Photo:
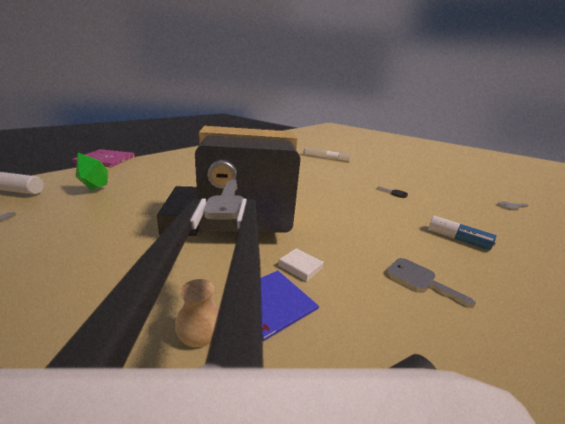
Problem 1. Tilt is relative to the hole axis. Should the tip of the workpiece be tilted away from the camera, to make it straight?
Yes
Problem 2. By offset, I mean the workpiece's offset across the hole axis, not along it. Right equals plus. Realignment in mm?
-8.0 mm
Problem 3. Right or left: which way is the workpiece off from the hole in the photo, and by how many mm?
Right, 8.0 mm
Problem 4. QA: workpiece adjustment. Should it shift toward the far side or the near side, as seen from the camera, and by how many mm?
Far side, 6.7 mm
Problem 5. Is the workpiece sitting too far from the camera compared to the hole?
No
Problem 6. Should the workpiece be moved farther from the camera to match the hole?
Yes
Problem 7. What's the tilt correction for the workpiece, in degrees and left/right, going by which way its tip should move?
5° left
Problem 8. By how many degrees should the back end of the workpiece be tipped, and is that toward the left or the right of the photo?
5°, toward the right.
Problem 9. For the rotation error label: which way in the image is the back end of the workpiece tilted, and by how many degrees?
Left, 5°
